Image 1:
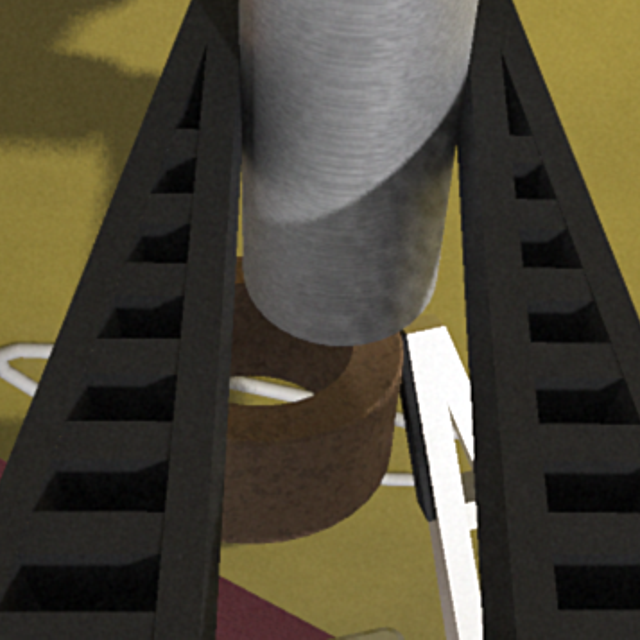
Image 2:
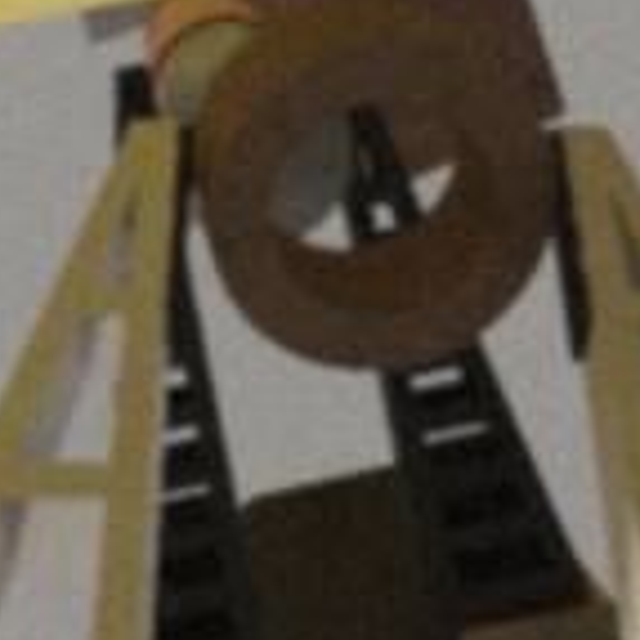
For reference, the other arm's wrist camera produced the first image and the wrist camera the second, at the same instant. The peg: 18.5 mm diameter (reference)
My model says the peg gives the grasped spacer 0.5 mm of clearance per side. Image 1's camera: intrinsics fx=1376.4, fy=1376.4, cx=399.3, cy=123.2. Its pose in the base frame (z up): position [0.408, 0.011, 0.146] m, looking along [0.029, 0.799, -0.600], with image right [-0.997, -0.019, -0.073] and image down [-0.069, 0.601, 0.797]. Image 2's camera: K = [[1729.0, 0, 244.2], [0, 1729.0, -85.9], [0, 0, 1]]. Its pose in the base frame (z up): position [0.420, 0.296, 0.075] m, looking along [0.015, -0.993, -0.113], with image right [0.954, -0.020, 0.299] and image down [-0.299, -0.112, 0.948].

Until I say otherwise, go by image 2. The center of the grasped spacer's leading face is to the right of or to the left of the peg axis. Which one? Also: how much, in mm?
Right, 8 mm
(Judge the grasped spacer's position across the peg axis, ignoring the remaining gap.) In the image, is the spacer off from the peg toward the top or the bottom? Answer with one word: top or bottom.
top
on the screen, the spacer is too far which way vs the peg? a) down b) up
b
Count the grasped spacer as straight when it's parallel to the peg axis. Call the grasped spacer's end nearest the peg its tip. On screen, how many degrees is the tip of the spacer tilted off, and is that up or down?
15°, up
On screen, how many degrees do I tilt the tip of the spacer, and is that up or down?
15°, down
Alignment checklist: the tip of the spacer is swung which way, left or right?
left
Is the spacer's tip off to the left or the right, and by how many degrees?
The left, 5°
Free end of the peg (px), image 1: (340, 265)
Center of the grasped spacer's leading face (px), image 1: (258, 340)
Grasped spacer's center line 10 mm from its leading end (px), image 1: (253, 414)
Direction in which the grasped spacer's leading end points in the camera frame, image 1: [0.10, -0.86, -0.50]
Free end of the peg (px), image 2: (258, 154)
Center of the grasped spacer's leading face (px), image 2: (352, 149)
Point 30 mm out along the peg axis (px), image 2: (284, 206)
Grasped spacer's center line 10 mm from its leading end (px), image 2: (376, 194)
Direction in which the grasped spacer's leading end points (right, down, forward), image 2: [-0.15, -0.25, 0.96]
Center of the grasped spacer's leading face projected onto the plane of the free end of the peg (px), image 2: (335, 131)
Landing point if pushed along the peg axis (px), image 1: (257, 258)
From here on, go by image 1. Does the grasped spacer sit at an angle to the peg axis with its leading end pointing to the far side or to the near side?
Far side
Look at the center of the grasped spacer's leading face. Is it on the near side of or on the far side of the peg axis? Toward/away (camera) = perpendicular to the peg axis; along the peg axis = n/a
Far side
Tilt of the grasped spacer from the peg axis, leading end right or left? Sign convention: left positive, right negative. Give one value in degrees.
-2
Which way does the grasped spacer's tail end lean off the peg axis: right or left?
Left
